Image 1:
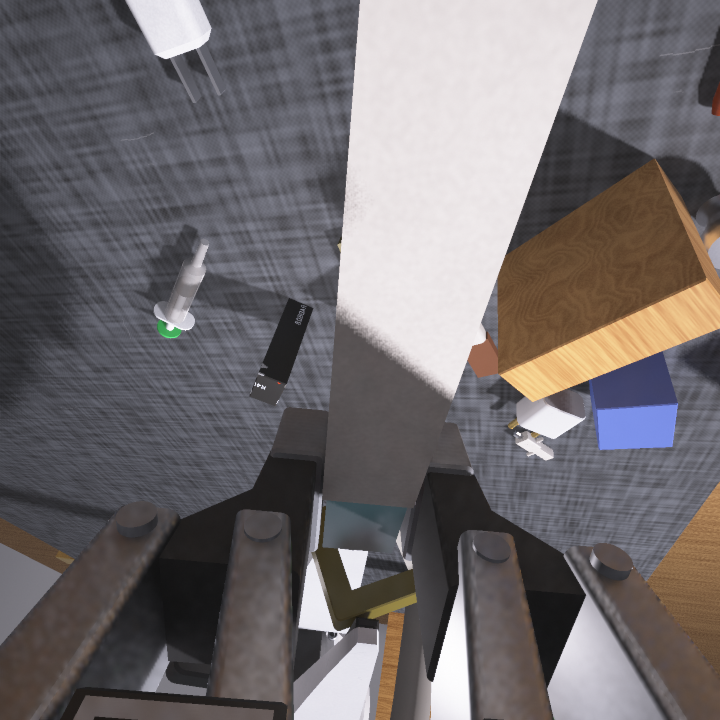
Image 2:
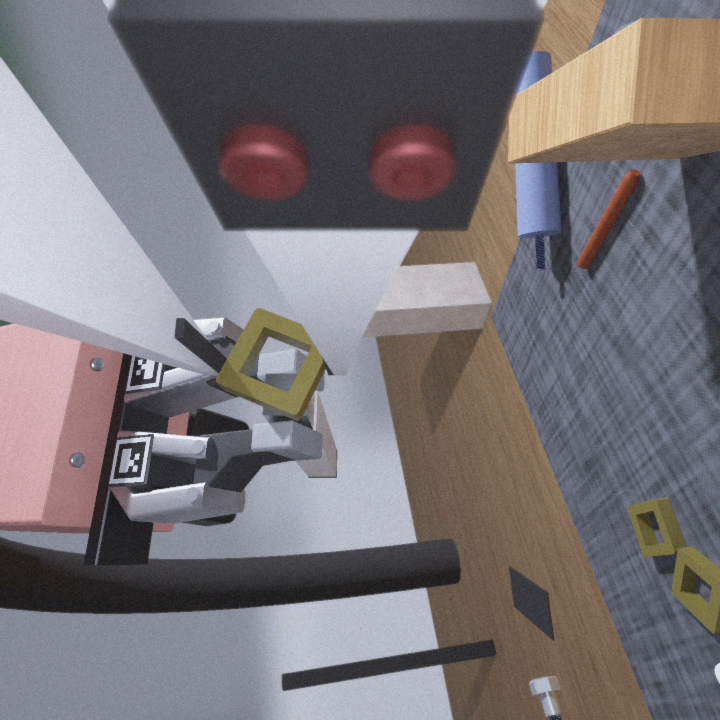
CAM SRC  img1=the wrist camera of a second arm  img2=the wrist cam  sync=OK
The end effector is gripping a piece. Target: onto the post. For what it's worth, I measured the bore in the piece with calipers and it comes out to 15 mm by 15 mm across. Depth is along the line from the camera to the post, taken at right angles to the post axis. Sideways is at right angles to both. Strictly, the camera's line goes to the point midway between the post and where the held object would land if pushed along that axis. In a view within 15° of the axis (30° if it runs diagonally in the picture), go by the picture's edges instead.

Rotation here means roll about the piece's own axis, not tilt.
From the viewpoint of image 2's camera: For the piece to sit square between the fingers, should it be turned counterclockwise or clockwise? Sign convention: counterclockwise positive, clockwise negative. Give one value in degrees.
+22.9

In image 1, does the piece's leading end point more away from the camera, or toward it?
toward
